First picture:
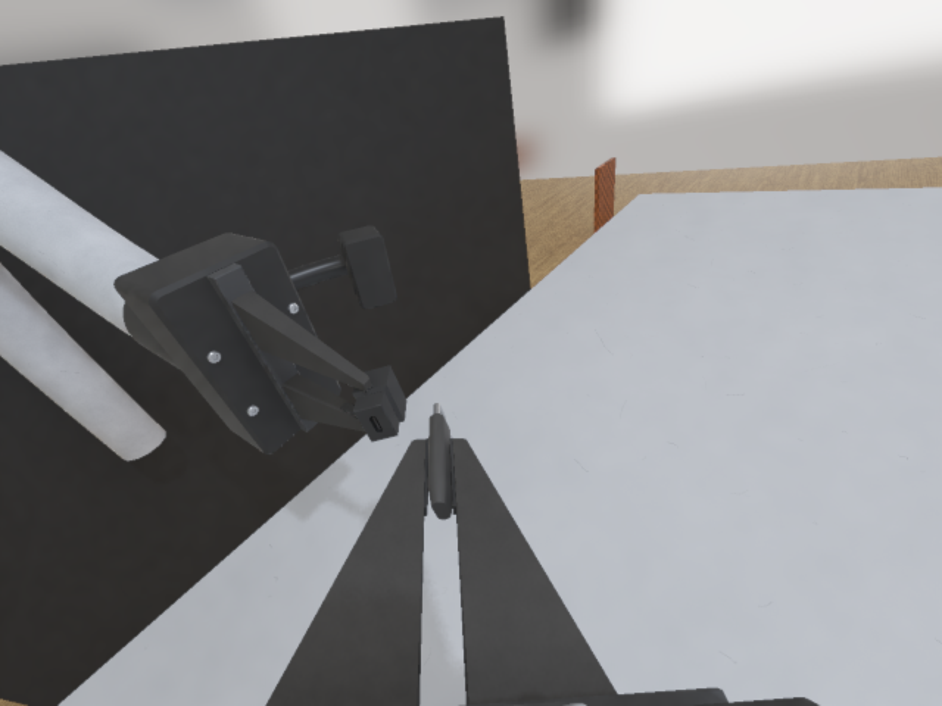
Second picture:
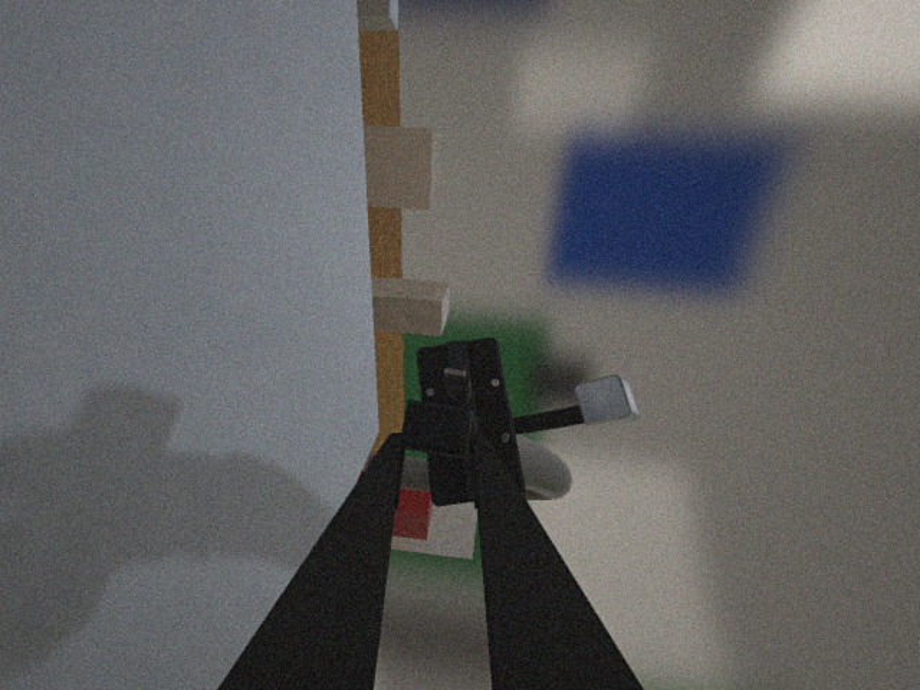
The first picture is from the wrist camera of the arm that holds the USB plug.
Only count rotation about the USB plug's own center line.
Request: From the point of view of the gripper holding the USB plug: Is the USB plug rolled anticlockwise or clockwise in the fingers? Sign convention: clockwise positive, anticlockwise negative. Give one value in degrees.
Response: -19
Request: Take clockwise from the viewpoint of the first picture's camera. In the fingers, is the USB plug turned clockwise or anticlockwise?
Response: anticlockwise
